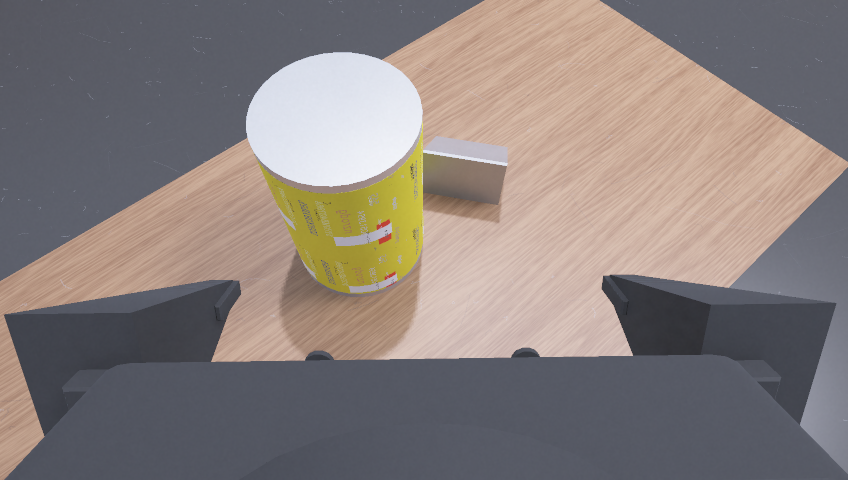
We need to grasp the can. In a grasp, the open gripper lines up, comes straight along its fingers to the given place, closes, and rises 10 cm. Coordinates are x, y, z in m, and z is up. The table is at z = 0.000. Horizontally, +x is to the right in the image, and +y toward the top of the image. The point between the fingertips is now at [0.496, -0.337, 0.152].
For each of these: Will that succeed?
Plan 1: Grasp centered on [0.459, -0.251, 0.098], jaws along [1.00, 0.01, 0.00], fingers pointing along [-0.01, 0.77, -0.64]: Yes.
